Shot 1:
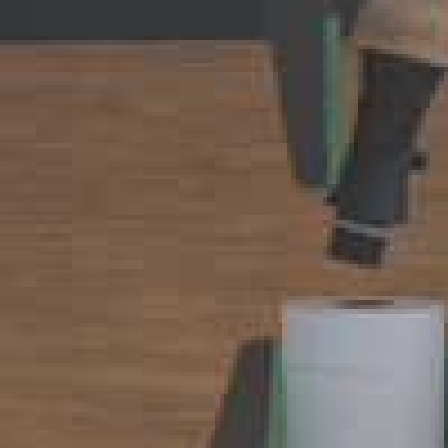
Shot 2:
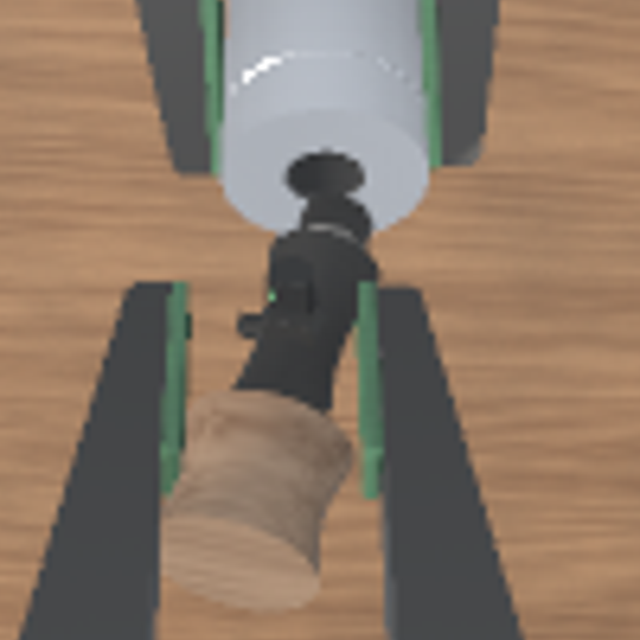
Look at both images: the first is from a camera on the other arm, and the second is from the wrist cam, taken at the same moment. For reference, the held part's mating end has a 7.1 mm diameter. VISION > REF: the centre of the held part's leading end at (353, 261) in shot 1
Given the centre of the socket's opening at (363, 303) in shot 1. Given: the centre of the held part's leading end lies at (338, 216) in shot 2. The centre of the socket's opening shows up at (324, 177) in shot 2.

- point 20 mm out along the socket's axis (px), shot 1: (363, 148)
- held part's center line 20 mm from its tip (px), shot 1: (390, 109)
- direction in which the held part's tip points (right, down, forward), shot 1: [-0.24, 0.97, 0.04]
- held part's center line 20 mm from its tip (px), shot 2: (288, 381)
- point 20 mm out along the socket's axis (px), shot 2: (326, 344)
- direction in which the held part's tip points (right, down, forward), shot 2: [0.26, -0.70, 0.67]
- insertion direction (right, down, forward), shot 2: [0.01, -0.74, 0.67]
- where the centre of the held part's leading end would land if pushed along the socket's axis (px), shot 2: (338, 172)
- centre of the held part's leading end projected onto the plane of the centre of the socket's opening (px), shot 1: (353, 304)
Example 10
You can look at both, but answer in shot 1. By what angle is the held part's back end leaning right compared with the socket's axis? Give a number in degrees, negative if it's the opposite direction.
13.9
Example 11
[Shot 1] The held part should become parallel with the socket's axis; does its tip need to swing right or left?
right
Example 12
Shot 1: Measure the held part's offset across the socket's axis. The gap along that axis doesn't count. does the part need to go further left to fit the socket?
no
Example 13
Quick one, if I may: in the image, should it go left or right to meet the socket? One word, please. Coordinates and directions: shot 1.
right
